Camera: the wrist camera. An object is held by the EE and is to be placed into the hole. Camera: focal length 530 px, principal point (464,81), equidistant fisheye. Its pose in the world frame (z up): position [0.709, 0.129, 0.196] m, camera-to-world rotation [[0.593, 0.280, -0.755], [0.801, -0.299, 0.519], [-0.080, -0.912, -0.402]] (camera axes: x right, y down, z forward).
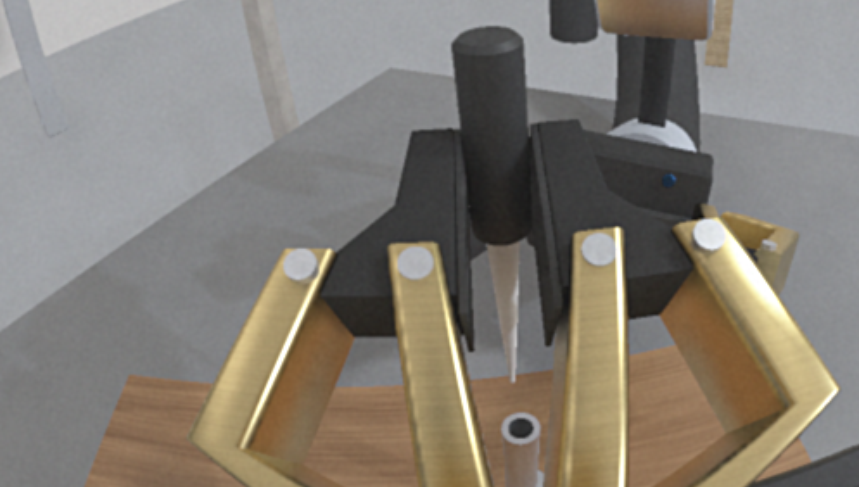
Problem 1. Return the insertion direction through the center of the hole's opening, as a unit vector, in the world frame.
[0.00, 0.00, -1.00]
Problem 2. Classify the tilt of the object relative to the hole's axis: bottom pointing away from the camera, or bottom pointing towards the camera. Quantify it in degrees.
0 degrees
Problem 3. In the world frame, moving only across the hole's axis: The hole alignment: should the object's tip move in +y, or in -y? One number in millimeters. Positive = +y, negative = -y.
-0.7
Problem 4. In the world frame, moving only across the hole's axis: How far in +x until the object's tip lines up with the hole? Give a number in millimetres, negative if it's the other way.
3.7
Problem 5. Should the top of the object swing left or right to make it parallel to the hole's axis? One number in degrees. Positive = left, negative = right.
-1
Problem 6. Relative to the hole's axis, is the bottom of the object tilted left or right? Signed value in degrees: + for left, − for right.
-1
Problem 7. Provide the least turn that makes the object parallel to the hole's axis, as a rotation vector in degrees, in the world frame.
[-1, 0, 0]
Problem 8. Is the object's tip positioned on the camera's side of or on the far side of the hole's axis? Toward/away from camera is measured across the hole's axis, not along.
far side
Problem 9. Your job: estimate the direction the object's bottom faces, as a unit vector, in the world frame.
[0.01, 0.01, -1.00]
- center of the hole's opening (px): (520,428)
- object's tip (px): (512,380)
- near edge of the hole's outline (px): (521,439)
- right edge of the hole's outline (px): (533,427)
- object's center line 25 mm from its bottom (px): (508,314)
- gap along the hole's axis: 18.5 mm
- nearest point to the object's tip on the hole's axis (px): (520,391)
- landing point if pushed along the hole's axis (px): (513,418)
